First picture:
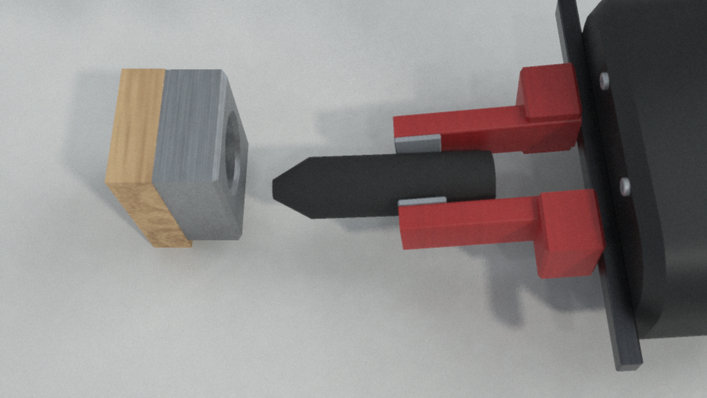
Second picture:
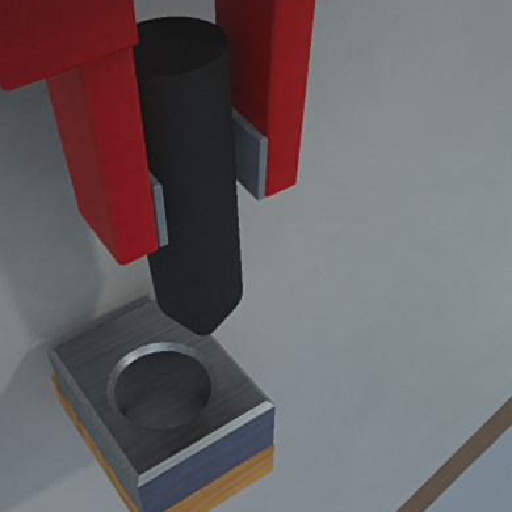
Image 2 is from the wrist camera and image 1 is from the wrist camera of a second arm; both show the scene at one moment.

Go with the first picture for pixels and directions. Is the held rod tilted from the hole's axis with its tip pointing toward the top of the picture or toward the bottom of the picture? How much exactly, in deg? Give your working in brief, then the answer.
Tip at (273, 189)
50 mm back along its center line: (431, 183)
If it were straight, that would be at (431, 189)
The difference has a component of 5.6 px toward the top of the picture
At about 3.18 px/mm, that's 5.6 / 3.18 = 1.8 mm
Its tail end leans asin(1.8 / 50) = 2° that way, so its tip points toward the bottom of the picture
=> Down, 2 degrees
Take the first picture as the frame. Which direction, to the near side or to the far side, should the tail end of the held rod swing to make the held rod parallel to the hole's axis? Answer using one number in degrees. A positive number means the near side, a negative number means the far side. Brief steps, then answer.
If it were straight, the held rod would be seen about 83° from end-on
It's seen about 84° from end-on
Its tail end leans 84 - 83 = 1° to the far side, so its tip points to the near side
=> 1
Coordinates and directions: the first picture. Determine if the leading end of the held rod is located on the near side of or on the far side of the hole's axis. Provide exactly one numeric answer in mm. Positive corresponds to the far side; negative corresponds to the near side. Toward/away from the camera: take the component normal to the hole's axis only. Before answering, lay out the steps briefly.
The first picture: tip at (273, 189), hole at (233, 153)
The second picture: tip at (203, 325), hole at (162, 384)
Let g be the gap along the axis, d the offset away from the first picture's camera, and s the offset downward in the first picture
s ≈ 11.5 mm
In the first picture it looks 12.3 mm out along the axis: 0.98 g + 0.18 d = 12.3
In the second picture it looks 12.0 mm across the axis (right is positive): -0.75 d + 0.66 s = 12.0
Solving: g = 13.6 mm, d = -5.9 mm
=> -5.9
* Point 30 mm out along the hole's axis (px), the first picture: (325, 153)
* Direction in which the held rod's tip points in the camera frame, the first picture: [-1.00, 0.04, 0.00]
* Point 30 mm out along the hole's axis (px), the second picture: (148, 299)
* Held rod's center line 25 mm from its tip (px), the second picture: (193, 247)
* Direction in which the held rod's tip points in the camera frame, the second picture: [0.06, 0.64, 0.77]
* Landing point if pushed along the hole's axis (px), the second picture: (206, 361)
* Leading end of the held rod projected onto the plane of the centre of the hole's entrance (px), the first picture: (230, 189)
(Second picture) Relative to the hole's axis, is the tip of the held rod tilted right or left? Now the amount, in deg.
Right, 2 degrees
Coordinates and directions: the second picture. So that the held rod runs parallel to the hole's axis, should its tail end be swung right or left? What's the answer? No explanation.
Right
